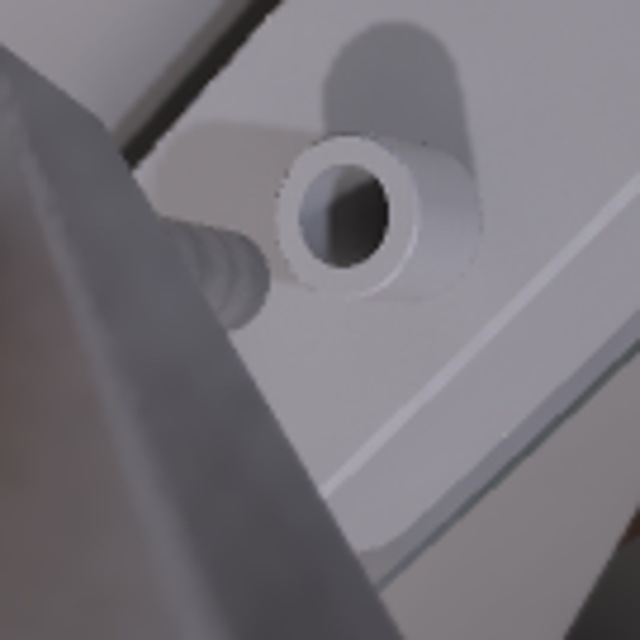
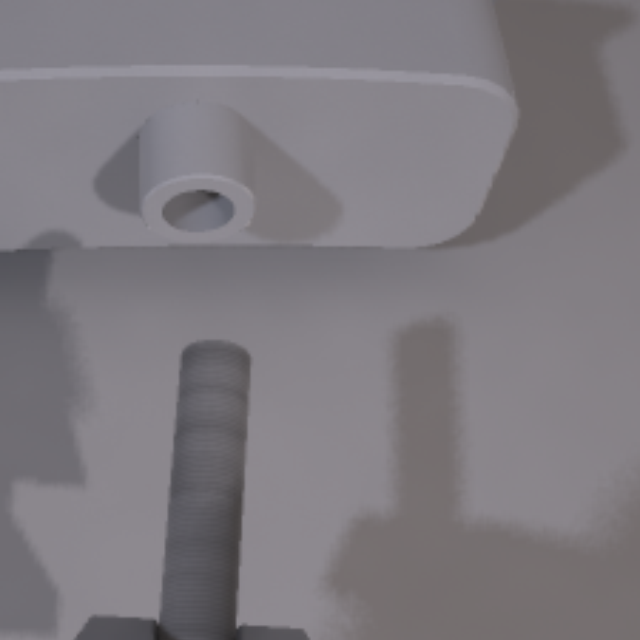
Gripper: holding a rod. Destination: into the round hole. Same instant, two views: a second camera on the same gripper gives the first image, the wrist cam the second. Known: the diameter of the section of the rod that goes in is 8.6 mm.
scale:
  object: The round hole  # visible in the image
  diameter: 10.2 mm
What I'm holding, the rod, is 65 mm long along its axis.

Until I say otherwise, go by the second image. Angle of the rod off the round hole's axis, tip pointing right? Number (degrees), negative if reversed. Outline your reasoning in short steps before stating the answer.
Tip at [216, 358]
30 mm back along its center line: [200, 587]
If it were straight, that would be at [227, 590]
The difference has a component of 27.6 px left
At about 8.89 px/mm, that's 27.6 / 8.89 = 3.1 mm
Its tail end leans asin(3.1 / 30) = 6° that way, so its tip points right
Final answer: 6
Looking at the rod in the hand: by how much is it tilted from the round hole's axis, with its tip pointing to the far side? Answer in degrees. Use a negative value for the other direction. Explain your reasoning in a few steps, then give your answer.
If it were straight, the rod would be seen about 61° from end-on
It's seen about 59° from end-on
Its tail end leans 61 - 59 = 2° to the near side, so its tip points to the far side
Final answer: 2
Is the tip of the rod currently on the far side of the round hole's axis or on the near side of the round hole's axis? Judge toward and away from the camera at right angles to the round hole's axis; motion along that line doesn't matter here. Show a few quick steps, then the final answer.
The second image: tip at [216, 358], round hole at [198, 211]
The first image: tip at [224, 281], round hole at [343, 215]
Let g be the gap along the axis, d the offset away from the second image's camera, and s the offset to the right in the second image
s ≈ 1.4 mm
In the second image it looks 18.1 mm out along the axis: 0.81 g + 0.59 d = 18.1
In the first image it looks 6.6 mm across the axis (down is positive): -0.6 d + 0.8 s = 6.6
Solving: g = 29.0 mm, d = -9.1 mm
Final answer: near side
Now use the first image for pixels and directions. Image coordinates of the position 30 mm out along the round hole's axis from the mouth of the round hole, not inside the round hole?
[163, 195]
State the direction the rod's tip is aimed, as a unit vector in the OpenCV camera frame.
[0.56, 0.13, 0.82]
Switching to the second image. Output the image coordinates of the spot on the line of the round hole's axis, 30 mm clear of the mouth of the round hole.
[206, 398]
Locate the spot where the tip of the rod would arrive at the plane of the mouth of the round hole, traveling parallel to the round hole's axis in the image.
[207, 171]
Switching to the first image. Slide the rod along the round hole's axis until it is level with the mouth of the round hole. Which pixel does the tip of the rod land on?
[394, 291]
